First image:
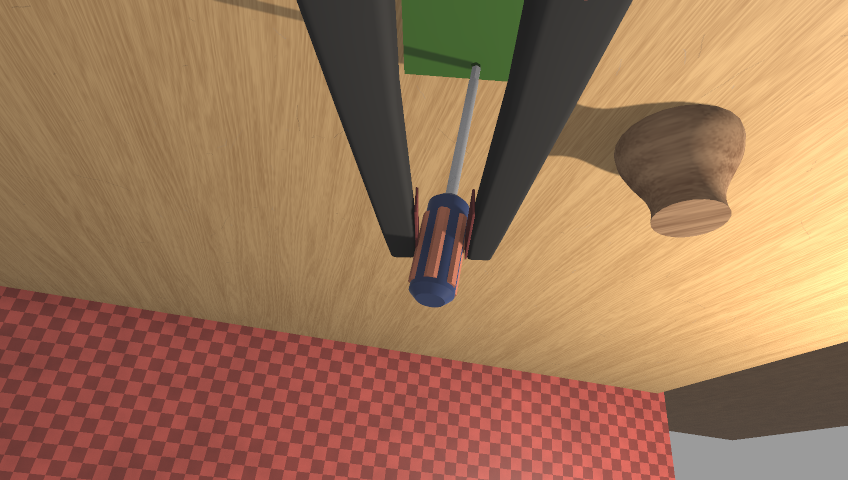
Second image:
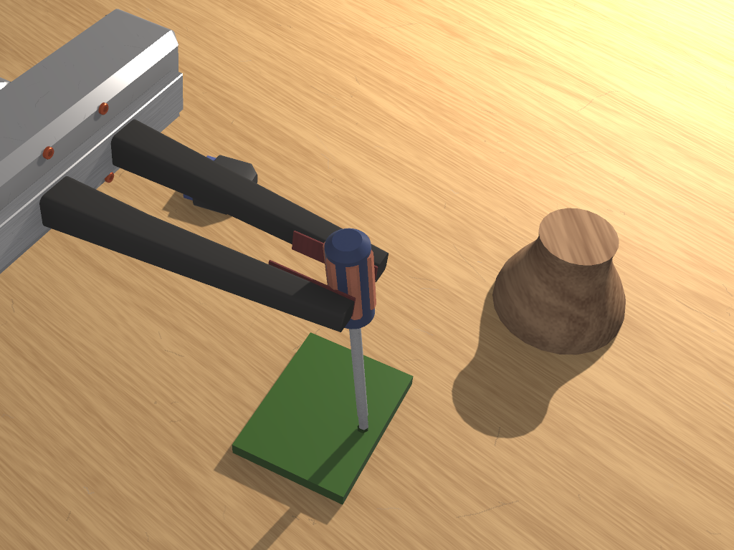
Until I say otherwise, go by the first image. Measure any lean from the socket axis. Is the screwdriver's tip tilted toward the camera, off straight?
No.

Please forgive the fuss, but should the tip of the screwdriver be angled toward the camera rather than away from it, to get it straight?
Yes

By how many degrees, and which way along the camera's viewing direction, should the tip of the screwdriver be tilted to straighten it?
4° toward the camera

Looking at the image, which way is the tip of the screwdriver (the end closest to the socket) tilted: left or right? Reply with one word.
right

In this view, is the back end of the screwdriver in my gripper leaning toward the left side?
Yes

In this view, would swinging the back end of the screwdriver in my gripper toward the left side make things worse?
Yes
